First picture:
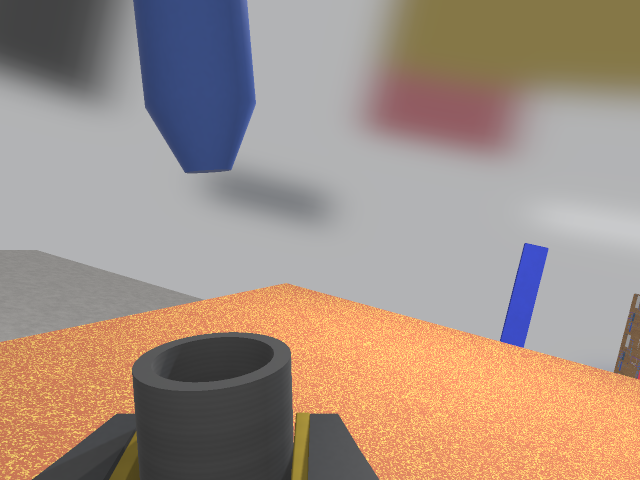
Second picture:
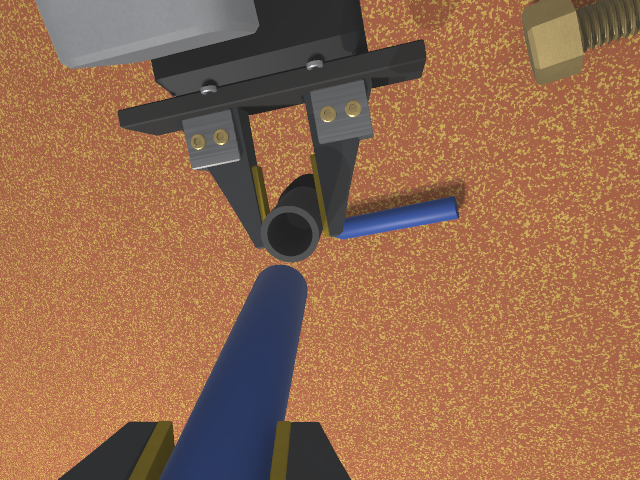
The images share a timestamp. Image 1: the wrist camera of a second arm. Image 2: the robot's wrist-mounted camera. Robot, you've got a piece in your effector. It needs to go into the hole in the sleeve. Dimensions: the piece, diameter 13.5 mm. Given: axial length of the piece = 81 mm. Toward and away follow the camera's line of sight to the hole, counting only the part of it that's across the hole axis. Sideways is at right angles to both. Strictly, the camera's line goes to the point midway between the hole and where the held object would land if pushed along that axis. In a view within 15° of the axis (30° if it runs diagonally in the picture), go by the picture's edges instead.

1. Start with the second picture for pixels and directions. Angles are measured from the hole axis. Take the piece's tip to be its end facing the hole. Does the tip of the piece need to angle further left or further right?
Further right
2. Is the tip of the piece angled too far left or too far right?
Too far left
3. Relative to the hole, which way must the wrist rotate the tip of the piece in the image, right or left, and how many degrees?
Right, 3 degrees
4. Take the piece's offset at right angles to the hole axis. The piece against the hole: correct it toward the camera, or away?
toward the camera
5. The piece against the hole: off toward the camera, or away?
away
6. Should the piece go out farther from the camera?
No
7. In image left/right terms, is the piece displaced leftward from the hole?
No
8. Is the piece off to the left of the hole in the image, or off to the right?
It's off to the right.
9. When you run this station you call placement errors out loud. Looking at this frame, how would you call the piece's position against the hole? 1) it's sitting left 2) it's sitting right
2
